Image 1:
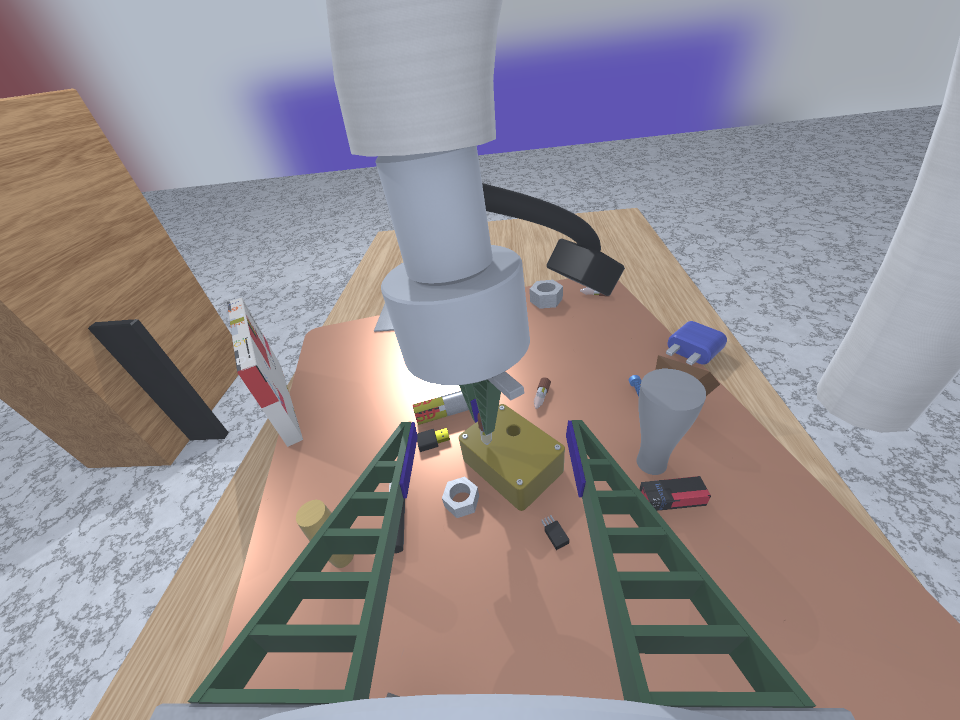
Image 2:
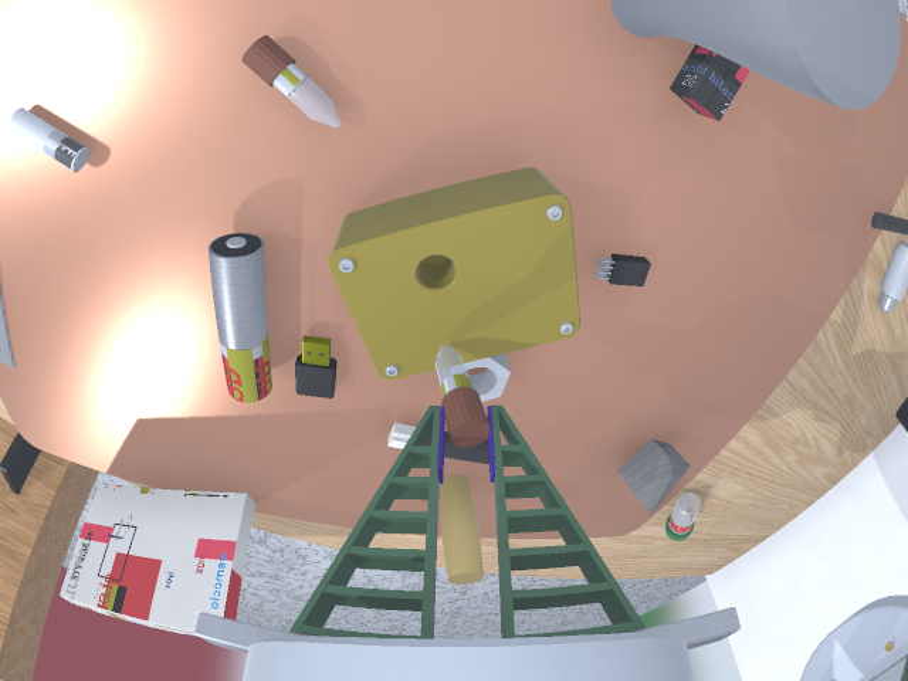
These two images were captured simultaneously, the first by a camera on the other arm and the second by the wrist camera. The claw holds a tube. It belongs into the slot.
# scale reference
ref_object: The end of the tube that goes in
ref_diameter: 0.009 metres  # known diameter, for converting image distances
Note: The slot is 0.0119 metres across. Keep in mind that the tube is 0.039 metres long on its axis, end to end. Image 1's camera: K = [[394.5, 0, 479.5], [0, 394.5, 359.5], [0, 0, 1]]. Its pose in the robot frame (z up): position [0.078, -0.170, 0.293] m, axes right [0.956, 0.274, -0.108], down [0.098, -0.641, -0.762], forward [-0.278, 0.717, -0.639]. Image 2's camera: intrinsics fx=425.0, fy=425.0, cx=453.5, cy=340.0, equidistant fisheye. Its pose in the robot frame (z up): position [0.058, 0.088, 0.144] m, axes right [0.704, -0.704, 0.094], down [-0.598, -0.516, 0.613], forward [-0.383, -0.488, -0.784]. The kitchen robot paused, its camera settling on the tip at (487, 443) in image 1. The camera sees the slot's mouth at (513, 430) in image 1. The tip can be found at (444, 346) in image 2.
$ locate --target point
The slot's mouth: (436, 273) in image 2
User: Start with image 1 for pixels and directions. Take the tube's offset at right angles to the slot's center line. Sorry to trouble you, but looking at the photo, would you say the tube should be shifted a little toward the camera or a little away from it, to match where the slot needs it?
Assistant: away

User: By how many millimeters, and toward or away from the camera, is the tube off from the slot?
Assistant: 13.2 mm toward the camera.

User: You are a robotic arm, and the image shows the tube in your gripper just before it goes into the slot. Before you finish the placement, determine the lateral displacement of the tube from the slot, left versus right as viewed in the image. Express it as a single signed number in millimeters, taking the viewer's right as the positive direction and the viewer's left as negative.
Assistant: -23.3 mm

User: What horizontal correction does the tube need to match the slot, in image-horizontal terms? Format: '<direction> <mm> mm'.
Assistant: right 23.3 mm

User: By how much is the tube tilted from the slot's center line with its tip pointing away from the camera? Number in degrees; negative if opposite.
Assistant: 6
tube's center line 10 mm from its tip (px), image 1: (486, 437)
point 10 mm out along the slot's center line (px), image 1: (512, 422)
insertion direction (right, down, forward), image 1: [0.11, 0.76, 0.64]
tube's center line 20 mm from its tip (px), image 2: (456, 387)
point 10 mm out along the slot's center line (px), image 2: (439, 290)
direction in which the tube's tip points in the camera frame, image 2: [-0.20, -0.60, 0.77]
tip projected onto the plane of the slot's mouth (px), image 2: (443, 342)
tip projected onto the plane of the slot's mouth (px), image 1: (487, 445)
